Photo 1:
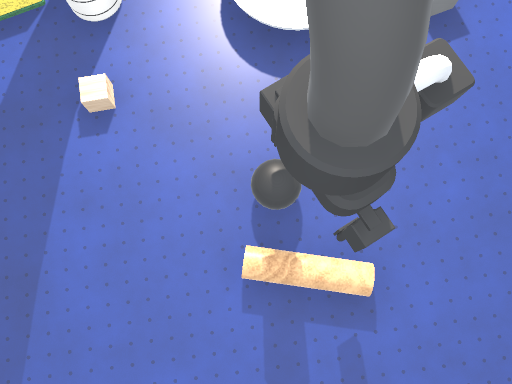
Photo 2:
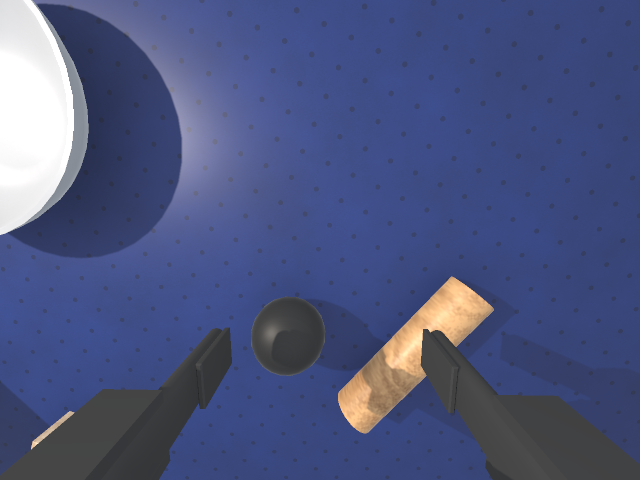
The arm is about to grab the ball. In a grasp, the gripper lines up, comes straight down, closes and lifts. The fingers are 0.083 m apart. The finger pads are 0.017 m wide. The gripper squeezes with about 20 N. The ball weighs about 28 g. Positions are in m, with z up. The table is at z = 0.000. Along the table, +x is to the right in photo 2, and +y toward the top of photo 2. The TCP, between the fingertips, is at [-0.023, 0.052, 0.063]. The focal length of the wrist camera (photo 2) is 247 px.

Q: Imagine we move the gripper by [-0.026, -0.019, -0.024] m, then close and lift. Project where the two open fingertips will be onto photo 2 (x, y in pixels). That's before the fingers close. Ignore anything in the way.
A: [203, 352] and [354, 354]

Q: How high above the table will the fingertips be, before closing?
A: 0.039 m

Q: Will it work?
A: No.

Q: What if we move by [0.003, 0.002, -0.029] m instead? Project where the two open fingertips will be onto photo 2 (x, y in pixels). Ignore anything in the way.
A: [255, 312] and [406, 313]

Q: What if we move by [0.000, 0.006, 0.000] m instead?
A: [230, 333] and [422, 334]

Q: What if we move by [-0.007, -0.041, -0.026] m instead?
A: [241, 384] and [387, 386]
